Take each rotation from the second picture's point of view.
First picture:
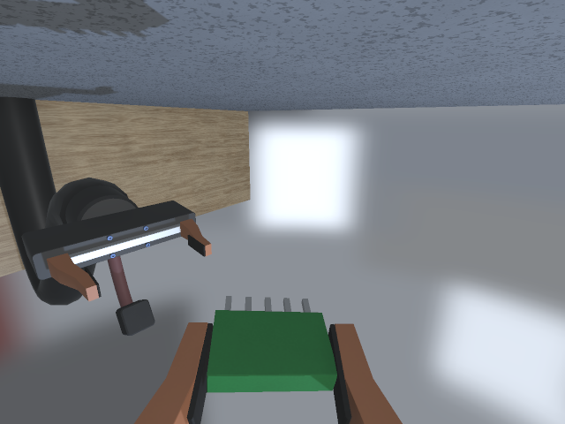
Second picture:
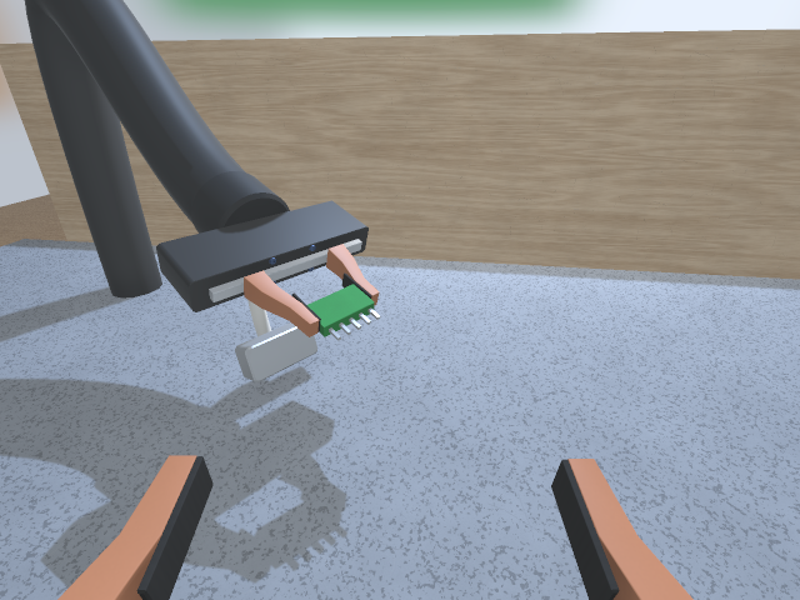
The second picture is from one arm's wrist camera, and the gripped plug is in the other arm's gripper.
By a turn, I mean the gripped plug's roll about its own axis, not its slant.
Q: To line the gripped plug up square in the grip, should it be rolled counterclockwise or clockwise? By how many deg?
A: Clockwise, 6°

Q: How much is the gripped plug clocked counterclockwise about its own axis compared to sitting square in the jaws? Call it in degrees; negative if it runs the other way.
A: 6
